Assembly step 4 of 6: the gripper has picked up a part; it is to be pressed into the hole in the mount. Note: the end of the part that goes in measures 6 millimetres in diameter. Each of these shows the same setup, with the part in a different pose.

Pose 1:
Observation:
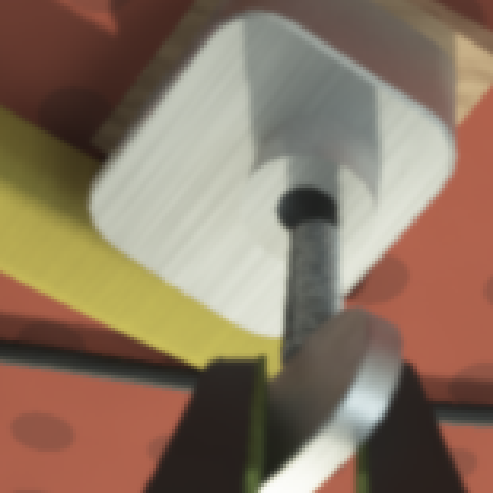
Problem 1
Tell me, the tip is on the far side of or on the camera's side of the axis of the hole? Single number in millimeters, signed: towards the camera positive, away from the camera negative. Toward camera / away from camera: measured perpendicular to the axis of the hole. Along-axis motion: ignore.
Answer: -3

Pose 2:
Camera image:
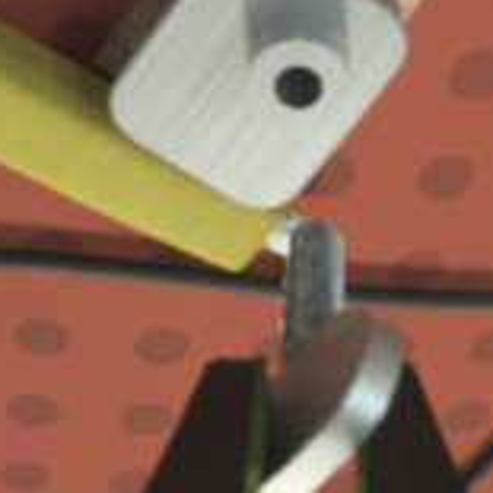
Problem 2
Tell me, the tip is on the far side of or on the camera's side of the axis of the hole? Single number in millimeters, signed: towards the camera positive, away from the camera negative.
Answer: -2

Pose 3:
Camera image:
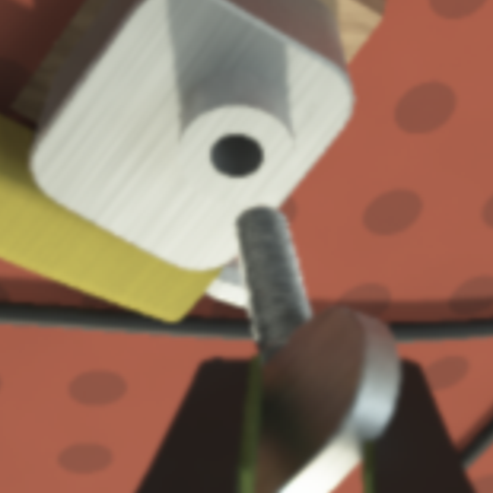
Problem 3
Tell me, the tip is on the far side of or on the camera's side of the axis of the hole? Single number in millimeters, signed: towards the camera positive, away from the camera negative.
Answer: 4

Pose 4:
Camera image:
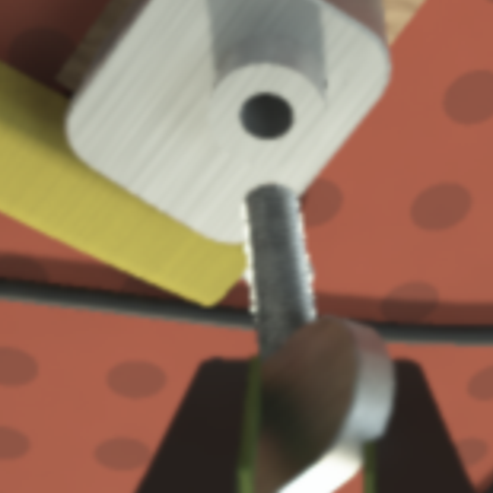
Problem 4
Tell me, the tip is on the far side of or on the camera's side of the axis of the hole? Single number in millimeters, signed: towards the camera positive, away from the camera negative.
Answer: 1

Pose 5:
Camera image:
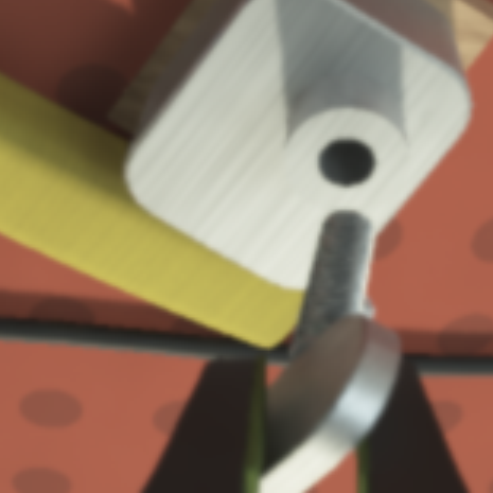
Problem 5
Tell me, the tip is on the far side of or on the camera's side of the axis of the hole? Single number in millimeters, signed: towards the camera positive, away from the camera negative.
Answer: -2

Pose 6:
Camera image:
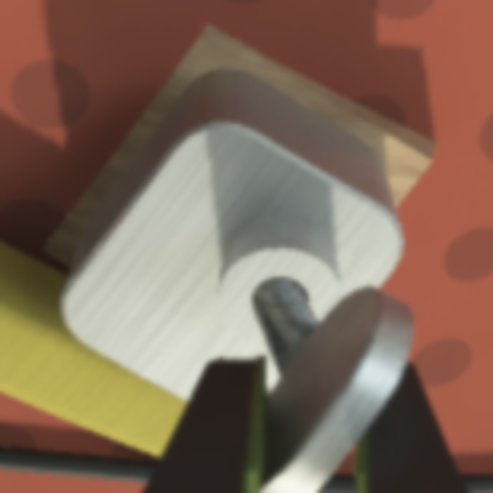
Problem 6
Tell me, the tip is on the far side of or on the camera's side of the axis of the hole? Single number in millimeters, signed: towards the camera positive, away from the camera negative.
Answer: 6

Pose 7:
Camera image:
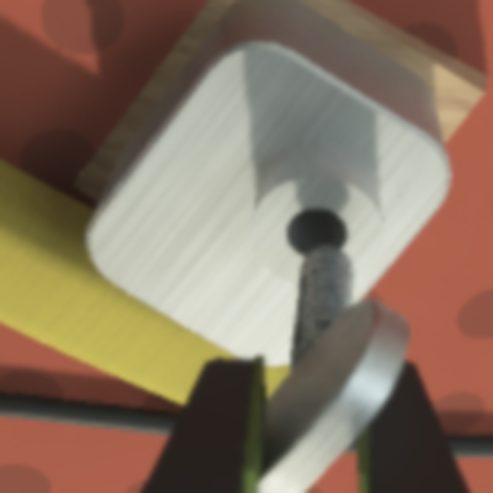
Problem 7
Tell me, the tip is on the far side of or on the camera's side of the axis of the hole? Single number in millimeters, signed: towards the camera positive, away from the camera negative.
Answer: -3

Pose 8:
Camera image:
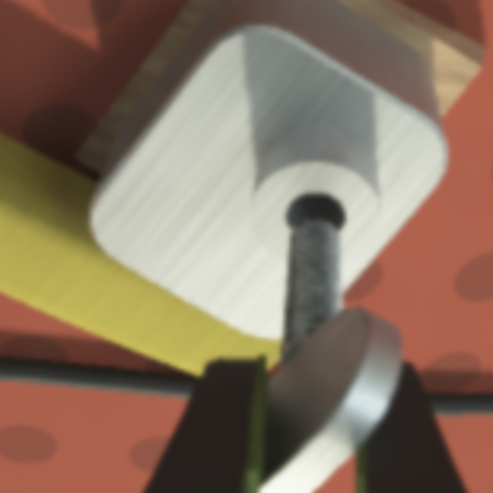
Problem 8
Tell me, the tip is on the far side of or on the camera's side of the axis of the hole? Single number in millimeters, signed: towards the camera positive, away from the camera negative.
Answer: 0
